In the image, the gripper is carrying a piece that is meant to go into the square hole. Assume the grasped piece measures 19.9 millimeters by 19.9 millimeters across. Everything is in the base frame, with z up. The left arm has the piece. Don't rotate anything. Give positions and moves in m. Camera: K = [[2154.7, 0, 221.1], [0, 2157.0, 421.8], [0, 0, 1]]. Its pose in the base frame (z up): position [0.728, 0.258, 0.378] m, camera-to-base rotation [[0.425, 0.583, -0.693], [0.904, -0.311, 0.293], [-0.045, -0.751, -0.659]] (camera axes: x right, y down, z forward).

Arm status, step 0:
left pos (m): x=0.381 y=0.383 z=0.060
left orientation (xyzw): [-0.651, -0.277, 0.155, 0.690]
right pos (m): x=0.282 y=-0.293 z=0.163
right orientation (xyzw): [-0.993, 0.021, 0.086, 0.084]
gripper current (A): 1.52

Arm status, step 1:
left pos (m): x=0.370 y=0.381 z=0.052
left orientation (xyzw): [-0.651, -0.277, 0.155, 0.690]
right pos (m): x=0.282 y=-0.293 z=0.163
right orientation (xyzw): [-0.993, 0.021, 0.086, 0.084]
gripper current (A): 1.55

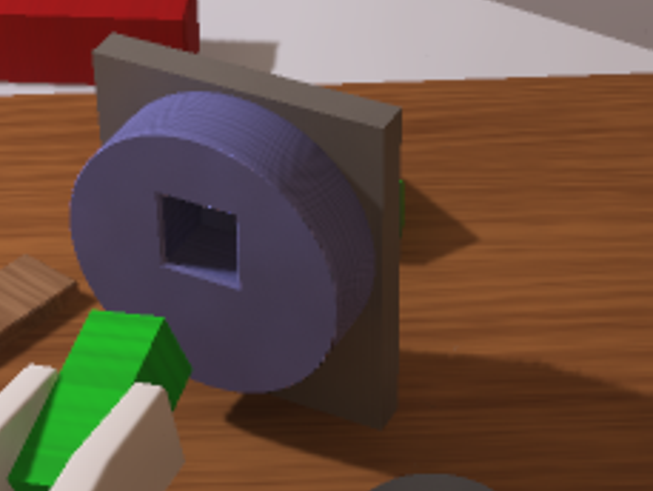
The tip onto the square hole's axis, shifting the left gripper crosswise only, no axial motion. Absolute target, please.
x=0.367 y=0.379 z=0.058
